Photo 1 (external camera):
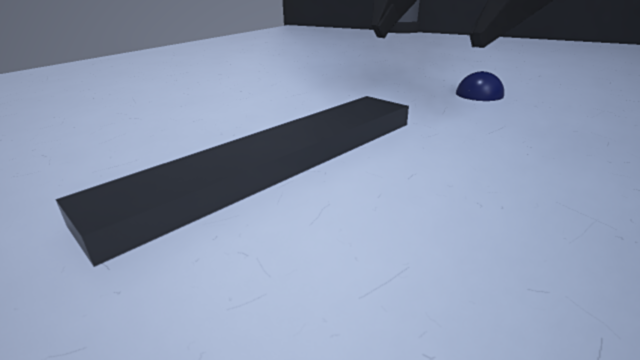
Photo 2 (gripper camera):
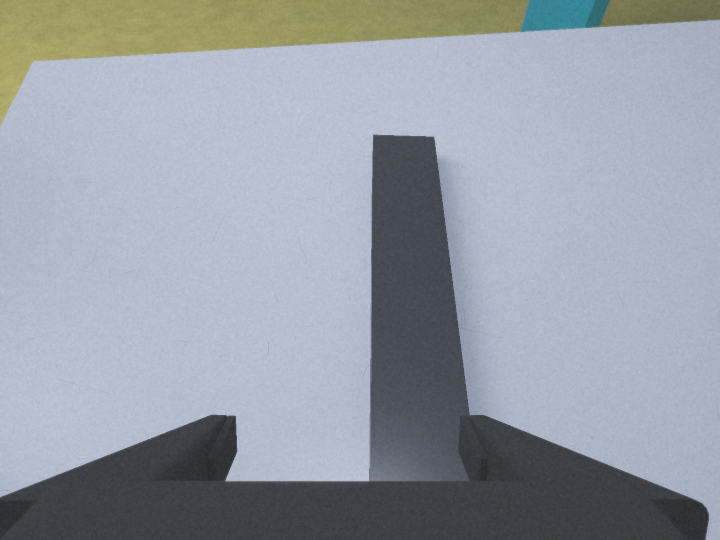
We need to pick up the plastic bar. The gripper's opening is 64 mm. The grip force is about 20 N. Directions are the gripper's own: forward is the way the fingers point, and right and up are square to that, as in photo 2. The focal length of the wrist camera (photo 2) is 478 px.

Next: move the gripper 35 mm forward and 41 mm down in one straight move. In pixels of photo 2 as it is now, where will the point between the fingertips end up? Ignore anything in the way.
(348, 485)

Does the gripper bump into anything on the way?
Yes

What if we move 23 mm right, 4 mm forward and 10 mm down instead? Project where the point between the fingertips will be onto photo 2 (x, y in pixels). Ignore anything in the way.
(423, 457)

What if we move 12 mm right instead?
(390, 433)

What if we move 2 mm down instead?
(348, 440)

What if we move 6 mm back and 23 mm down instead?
(347, 519)
